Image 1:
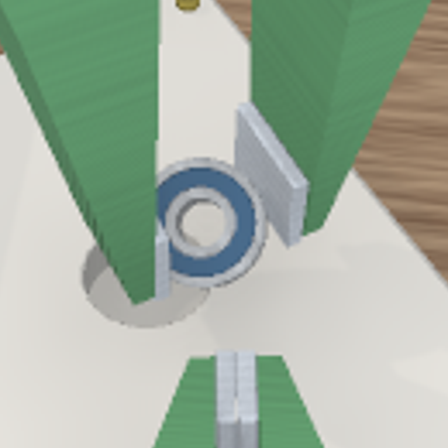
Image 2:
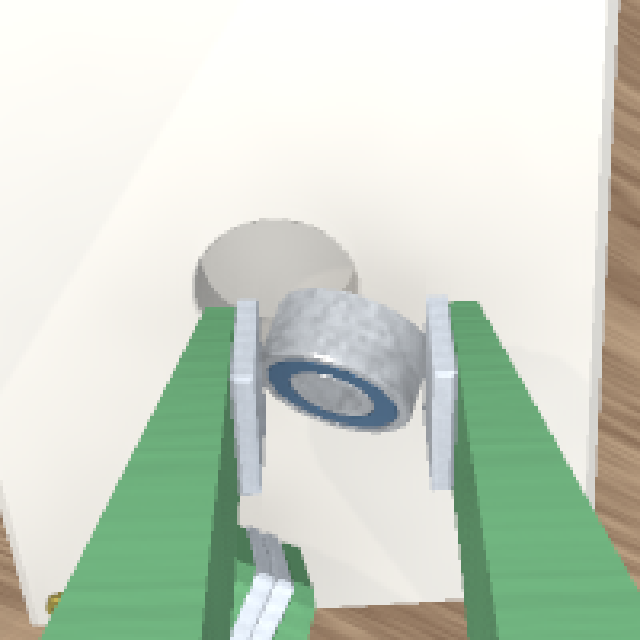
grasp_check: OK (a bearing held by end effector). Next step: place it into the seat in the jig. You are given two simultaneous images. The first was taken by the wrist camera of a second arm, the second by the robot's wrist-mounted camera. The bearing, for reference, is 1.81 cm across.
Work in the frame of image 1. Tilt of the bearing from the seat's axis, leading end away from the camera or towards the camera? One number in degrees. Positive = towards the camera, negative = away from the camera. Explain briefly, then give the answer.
Leading end at (205, 226)
10 mm back along its center line: (199, 221)
If it were straight, that would be at (205, 182)
The difference has a component of 31.3 px towards the camera
At about 5.71 px/mm, that's 31.3 / 5.71 = 5.5 mm
Its back end leans asin(5.5 / 10) = 33° that way, so its leading end points away from the camera
So: -33
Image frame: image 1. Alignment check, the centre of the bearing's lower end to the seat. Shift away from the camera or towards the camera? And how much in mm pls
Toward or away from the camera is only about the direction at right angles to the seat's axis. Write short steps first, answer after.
Image 1: leading end at (205, 226), seat at (147, 272)
Image 2: leading end at (354, 331), seat at (276, 291)
Let g be the gap along the axis, d the offset away from image 1's camera, and s the offset to the right in image 1
s ≈ 8.5 mm
In image 1 it looks 6.3 mm out along the axis: 0.58 g + 0.82 d - 0.03 s = 6.3
In image 2 it looks 4.1 mm out along the axis: 0.55 g - 0.78 d + 0.29 s = 4.1
Solving: g = 7.1 mm, d = 2.9 mm
So: towards, 2.9 mm
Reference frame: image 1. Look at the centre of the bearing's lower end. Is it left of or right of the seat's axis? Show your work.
Leading end at (205, 226), seat at (147, 272)
Gap along the axis ≈ 7.1 mm
Pushed straight in, it lands at (204, 255)
Its miss has a component of 57.6 px right
Scale that way ≈ 6.75 px/mm
Offset = 57.6 / 6.75 = 8.5 mm
So: right
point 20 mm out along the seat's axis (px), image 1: (142, 186)
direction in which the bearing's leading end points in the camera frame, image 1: [0.03, -0.03, 1.00]
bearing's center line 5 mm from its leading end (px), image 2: (341, 370)
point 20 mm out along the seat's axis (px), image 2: (271, 396)
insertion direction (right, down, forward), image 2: [-0.04, -0.55, 0.84]
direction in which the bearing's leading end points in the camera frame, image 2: [0.30, -0.84, 0.46]
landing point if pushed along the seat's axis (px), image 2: (353, 296)
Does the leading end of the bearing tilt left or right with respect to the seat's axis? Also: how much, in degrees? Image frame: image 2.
right, 18 degrees
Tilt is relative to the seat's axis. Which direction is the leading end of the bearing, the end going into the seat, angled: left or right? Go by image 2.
right
